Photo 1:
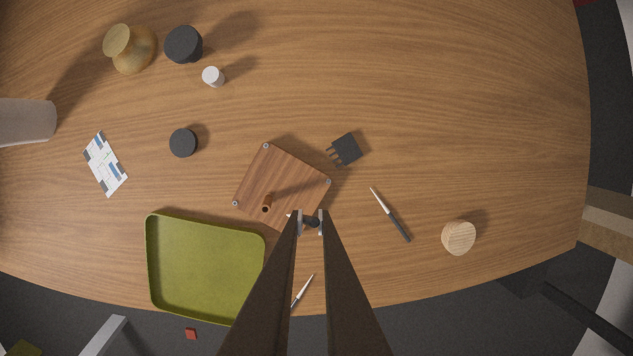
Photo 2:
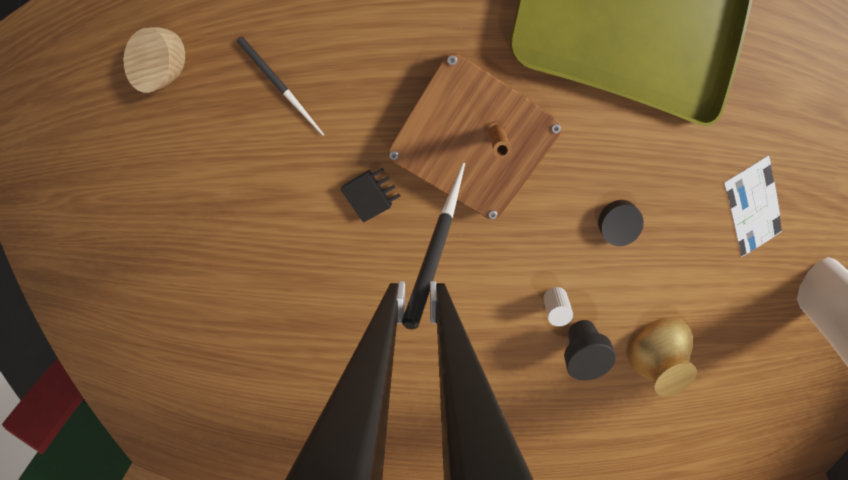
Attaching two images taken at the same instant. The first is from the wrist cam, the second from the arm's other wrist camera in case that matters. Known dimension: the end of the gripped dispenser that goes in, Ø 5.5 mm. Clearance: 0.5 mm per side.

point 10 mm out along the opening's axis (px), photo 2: [503, 155]
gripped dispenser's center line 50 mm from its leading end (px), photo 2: [443, 224]
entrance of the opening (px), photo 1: [265, 209]
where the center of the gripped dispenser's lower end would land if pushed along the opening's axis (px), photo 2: [464, 151]
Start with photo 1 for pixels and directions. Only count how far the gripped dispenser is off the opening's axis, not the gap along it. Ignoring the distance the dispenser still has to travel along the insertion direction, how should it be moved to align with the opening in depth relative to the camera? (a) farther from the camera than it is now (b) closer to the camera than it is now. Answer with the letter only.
a
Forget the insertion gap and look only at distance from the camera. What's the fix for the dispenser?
Move it away from the camera.
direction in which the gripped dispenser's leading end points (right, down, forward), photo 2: [0.25, -0.66, 0.71]
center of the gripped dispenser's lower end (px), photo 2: [463, 163]
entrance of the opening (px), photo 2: [502, 150]
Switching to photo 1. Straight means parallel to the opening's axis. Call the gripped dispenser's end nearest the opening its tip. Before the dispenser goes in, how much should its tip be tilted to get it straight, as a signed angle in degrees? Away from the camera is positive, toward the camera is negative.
-16°
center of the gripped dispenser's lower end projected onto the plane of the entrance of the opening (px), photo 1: [286, 207]
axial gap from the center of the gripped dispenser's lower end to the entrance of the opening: 24 mm
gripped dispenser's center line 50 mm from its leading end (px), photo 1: [296, 217]
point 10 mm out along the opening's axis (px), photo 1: [264, 212]
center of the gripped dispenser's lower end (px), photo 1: [286, 214]
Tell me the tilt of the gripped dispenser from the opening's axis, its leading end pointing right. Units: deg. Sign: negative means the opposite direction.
-6
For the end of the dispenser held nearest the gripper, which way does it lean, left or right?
right
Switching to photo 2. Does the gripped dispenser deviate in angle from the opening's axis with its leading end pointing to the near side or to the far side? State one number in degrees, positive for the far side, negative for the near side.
-13
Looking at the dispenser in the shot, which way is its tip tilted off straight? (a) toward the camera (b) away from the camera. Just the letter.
a
